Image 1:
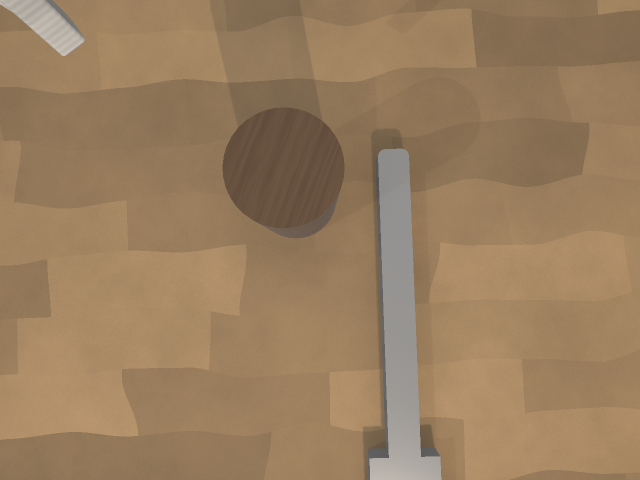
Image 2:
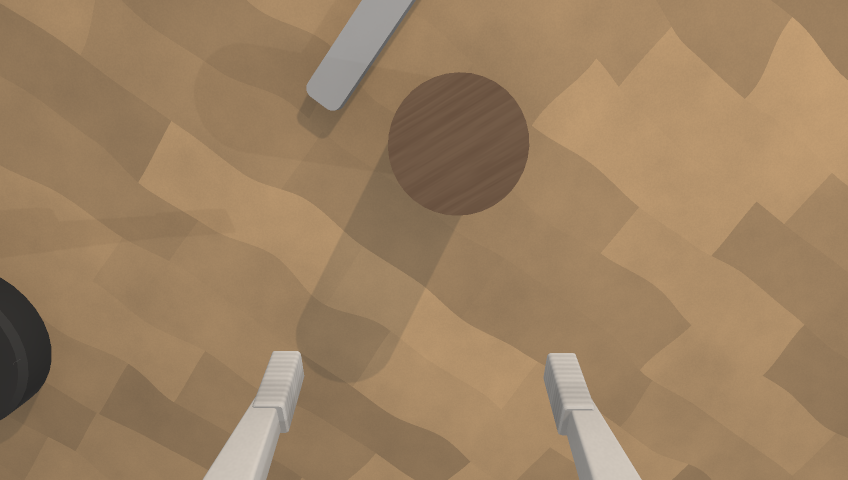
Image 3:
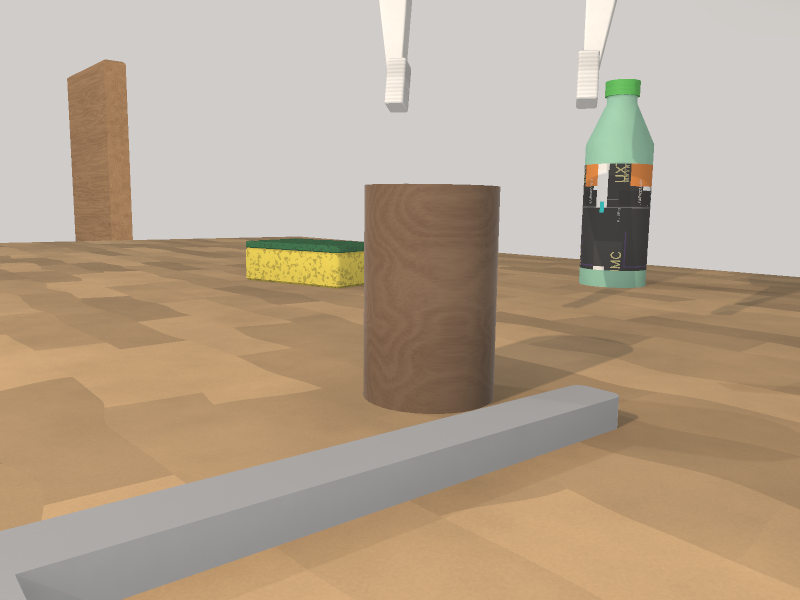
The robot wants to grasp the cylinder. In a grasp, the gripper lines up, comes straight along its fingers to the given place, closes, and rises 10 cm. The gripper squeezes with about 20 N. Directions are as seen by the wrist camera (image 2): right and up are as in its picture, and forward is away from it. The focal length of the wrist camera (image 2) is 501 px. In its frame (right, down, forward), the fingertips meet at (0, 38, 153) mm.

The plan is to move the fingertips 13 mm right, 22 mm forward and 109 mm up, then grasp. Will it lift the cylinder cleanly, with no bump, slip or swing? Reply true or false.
false

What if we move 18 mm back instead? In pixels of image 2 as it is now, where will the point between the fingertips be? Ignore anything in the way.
(423, 381)

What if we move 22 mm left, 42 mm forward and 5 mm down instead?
(367, 351)

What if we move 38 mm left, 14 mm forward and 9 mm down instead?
(311, 381)

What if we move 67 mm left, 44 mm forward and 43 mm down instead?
(252, 446)
